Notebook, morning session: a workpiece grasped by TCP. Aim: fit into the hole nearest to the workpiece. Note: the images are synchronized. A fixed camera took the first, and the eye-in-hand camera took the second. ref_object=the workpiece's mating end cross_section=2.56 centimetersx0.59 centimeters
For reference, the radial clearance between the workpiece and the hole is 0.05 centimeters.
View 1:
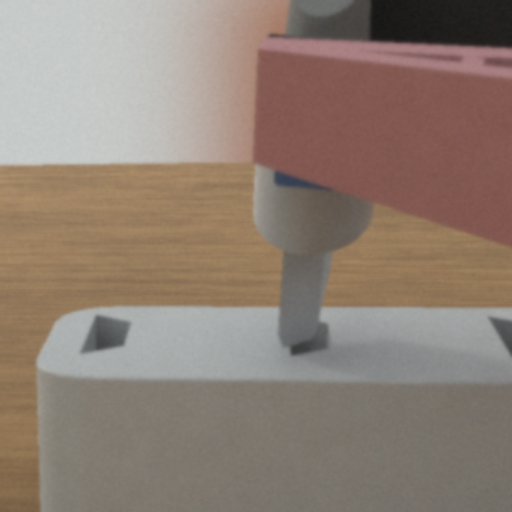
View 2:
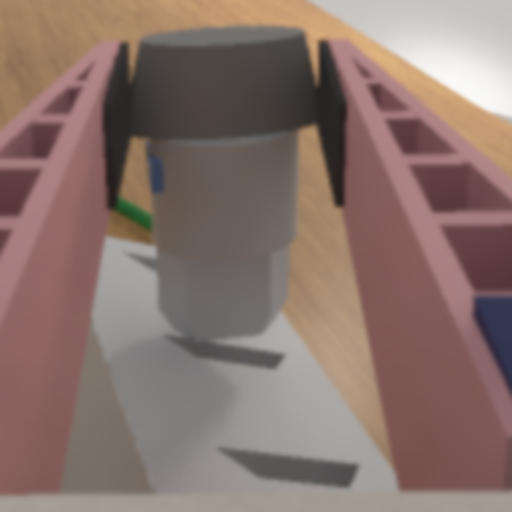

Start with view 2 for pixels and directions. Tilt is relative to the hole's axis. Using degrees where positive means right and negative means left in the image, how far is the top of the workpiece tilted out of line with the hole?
-18°

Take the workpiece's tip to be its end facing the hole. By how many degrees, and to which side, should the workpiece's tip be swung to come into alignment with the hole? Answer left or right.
18 degrees, left

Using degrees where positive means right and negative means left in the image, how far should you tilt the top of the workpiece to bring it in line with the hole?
18°

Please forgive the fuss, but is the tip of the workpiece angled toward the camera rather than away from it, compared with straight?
No

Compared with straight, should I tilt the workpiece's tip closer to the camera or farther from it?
Closer to the camera.

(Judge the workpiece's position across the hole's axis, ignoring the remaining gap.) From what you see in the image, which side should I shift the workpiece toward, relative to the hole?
The right

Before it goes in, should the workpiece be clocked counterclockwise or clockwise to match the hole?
counterclockwise

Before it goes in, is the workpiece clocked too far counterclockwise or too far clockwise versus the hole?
clockwise
